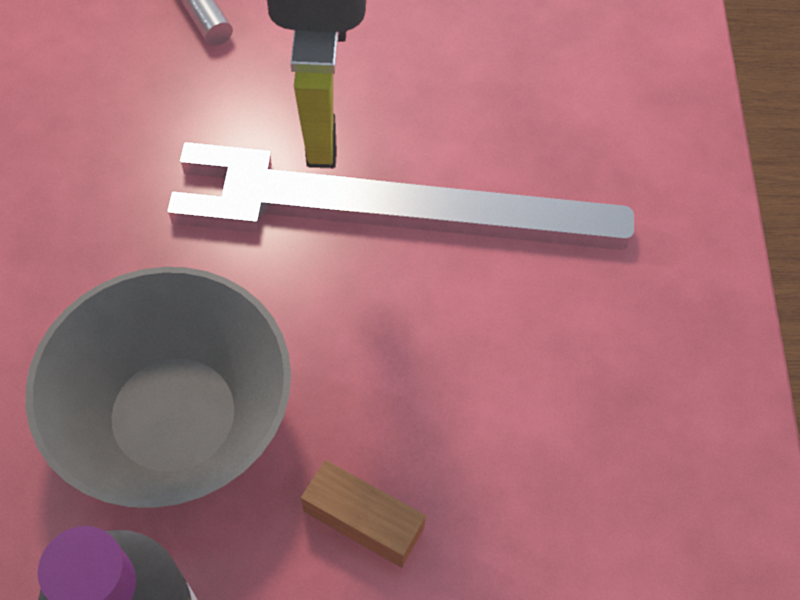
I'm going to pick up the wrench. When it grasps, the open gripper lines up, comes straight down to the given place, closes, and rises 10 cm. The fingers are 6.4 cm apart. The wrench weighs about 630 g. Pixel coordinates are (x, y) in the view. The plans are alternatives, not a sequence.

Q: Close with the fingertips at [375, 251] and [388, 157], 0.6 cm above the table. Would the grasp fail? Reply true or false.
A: false

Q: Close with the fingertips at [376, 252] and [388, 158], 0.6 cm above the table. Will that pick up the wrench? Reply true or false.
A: true

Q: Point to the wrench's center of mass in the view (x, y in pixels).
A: [382, 203]

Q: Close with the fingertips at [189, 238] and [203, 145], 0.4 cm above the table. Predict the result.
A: It swings in the fingers, since they grip too far from its center of mass.

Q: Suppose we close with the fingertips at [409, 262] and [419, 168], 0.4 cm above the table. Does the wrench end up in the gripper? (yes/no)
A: yes
